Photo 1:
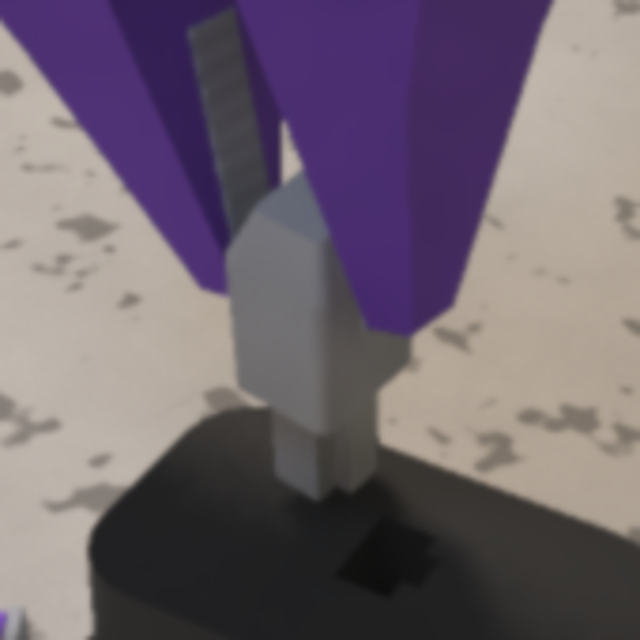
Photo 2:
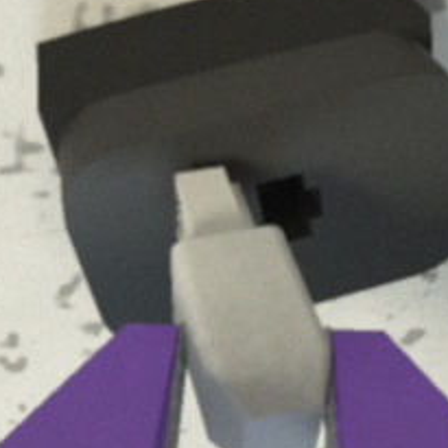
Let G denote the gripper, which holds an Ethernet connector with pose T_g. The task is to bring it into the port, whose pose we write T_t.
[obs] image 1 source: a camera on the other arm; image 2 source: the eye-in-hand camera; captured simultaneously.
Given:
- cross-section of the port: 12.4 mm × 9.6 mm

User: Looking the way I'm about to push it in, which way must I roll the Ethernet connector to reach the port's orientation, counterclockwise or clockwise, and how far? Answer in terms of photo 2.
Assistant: Counterclockwise, 10°.
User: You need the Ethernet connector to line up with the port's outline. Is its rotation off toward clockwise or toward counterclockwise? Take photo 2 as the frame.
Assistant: It's off toward clockwise.
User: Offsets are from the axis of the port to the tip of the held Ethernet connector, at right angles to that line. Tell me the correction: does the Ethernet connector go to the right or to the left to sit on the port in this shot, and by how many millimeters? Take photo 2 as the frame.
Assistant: To the right, 11 millimeters
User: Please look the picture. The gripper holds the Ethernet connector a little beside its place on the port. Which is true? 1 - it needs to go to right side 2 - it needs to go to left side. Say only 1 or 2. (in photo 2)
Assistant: 1
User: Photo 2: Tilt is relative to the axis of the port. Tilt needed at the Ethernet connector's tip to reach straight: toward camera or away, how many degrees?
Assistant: Away, 8°
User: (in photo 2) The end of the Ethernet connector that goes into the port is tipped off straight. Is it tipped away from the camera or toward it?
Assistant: toward
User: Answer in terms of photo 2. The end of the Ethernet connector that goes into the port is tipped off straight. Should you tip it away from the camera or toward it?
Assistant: away
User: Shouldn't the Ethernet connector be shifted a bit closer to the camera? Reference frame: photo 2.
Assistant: No
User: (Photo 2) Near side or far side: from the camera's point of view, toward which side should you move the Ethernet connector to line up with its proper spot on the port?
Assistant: Far side
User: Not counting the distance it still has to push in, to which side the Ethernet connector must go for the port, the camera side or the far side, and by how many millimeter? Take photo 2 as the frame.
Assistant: To the far side, 10 mm.
